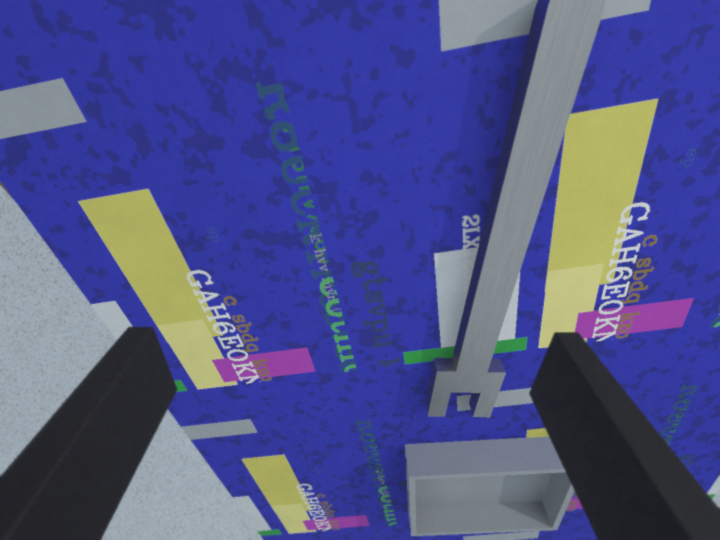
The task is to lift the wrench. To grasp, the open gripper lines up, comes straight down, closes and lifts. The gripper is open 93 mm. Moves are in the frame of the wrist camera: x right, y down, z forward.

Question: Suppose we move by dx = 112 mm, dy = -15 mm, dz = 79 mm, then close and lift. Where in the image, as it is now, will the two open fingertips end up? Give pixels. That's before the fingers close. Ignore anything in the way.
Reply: (499, 285) and (698, 288)

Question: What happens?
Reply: A finger hits the wrench on the way in.
